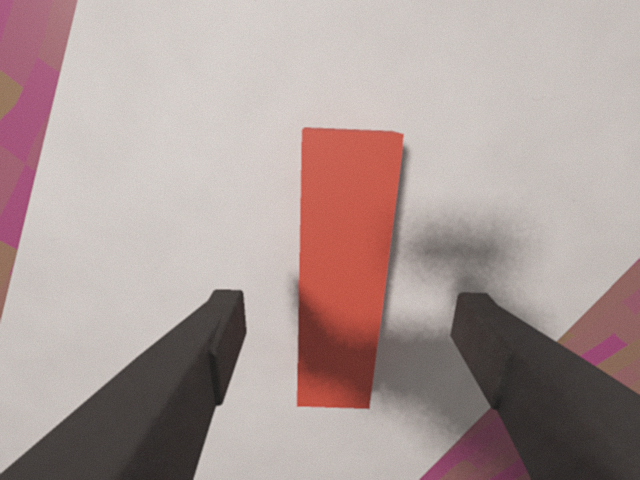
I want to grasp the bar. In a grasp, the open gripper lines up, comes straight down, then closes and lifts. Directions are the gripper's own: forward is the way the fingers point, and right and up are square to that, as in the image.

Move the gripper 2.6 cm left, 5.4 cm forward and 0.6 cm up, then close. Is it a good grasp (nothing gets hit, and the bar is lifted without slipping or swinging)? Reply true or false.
false

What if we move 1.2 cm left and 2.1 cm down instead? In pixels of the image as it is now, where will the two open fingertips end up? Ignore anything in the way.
[217, 361] and [411, 364]

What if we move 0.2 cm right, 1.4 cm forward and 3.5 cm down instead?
[263, 364] and [432, 366]
